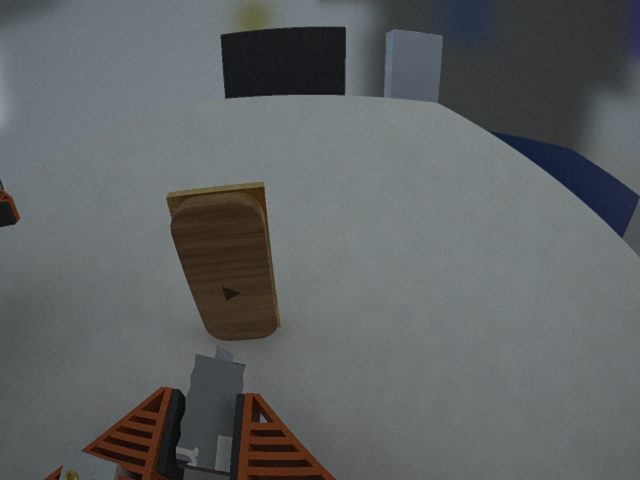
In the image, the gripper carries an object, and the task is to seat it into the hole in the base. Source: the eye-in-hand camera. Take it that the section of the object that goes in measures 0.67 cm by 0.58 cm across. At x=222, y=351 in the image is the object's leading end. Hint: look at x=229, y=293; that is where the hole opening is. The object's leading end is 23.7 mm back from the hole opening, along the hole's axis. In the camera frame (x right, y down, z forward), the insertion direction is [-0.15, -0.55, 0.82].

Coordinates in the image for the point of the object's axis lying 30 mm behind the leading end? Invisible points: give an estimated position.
x=208, y=438
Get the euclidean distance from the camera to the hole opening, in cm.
11.1 cm
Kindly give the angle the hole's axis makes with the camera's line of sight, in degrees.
45 degrees
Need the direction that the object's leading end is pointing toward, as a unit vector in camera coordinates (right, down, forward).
[-0.05, -0.55, 0.83]
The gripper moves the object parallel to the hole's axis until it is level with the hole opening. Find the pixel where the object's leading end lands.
x=225, y=300
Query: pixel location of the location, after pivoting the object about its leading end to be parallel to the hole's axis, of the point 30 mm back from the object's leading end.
x=219, y=439
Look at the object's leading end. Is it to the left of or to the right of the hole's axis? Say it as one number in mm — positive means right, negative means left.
-1.3
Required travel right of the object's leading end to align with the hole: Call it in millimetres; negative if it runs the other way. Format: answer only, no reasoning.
1.3
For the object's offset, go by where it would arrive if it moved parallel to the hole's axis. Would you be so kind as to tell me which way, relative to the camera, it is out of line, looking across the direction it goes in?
Away from the camera
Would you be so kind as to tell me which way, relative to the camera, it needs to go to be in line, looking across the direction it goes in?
Toward the camera
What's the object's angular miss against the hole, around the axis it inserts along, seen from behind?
19 degrees clockwise
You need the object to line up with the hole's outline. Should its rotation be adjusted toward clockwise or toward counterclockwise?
It should be adjusted toward counterclockwise.
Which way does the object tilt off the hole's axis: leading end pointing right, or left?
Right
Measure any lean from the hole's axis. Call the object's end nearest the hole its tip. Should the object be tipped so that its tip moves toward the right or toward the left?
Its tip should move toward the left.
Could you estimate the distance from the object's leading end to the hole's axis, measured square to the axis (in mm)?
3.8 mm
